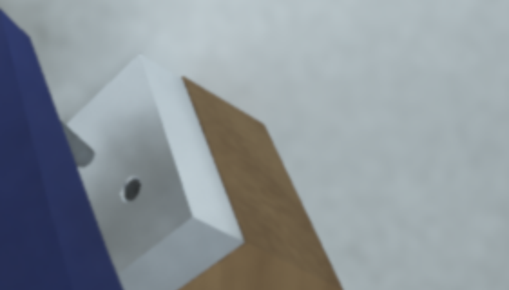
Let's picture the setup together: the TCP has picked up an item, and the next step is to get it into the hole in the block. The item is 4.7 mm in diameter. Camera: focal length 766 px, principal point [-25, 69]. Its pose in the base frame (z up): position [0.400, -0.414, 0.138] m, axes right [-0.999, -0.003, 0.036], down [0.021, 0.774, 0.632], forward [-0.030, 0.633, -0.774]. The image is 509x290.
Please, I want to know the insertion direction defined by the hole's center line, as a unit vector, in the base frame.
[-0.82, 0.57, 0.00]
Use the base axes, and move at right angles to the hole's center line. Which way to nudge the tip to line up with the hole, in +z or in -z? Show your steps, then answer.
Move down in the image ≈ 1.5 mm, along [0.46, 0.67, 0.58]
Move away from the camera ≈ -2.2 mm, along [0.33, 0.48, -0.81]
z: 1.5 × 0.58 + -2.2 × -0.81 = 2.7 mm
Answer: +z
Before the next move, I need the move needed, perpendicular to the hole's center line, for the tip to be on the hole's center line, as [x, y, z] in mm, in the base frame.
[0.0, 0.0, 2.7]
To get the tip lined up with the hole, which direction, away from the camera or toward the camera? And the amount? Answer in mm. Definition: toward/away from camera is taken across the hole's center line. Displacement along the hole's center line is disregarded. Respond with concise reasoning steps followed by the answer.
Tip at [85, 157], hole at [130, 188]
Gap along the axis ≈ 11.7 mm
Pushed straight in, it lands at [128, 179]
Its miss has a component of 6.5 px away from the camera
Scale that way ≈ 2.96 px/mm
Offset = 6.5 / 2.96 = 2.2 mm
Answer: 2.2 mm toward
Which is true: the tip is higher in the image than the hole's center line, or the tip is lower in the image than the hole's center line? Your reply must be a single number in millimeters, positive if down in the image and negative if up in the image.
-1.5
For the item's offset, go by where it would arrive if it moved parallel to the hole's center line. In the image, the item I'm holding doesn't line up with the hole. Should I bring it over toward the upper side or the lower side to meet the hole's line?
lower
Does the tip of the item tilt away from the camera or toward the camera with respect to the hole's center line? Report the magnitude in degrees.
7 deg away
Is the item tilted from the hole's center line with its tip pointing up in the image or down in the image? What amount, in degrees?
12 deg down
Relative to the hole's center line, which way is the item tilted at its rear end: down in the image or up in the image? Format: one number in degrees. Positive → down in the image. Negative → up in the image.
-12
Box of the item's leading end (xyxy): [76, 148, 94, 167]
